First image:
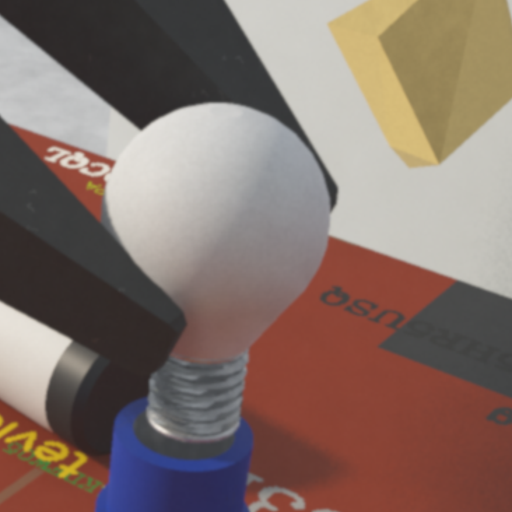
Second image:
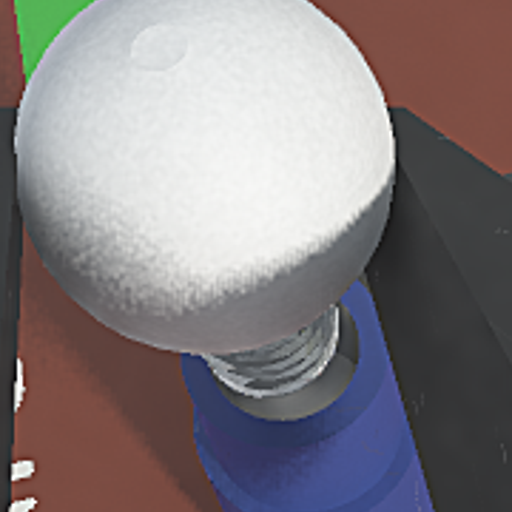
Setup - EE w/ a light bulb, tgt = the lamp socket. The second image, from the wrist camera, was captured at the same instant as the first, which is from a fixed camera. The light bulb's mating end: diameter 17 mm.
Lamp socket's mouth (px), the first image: (183, 431)
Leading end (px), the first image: (192, 420)
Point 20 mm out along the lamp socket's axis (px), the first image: (195, 334)
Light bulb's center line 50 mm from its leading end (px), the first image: (221, 156)
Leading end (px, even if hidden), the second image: (269, 332)
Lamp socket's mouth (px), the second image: (282, 347)
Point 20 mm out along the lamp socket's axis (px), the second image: (255, 259)
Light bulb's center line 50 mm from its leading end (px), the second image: (177, 95)
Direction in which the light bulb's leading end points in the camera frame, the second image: [0.27, 0.65, 0.71]
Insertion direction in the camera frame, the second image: [0.25, 0.68, 0.69]
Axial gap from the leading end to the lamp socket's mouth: 2 mm
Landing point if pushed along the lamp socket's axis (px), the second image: (272, 342)
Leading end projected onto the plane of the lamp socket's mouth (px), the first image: (191, 430)
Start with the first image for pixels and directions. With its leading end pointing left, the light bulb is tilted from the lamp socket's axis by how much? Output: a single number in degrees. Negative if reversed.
-1
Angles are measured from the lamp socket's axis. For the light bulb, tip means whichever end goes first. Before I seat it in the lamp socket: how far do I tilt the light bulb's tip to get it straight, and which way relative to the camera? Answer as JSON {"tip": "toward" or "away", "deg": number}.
{"tip": "away", "deg": 2}
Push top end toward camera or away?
toward
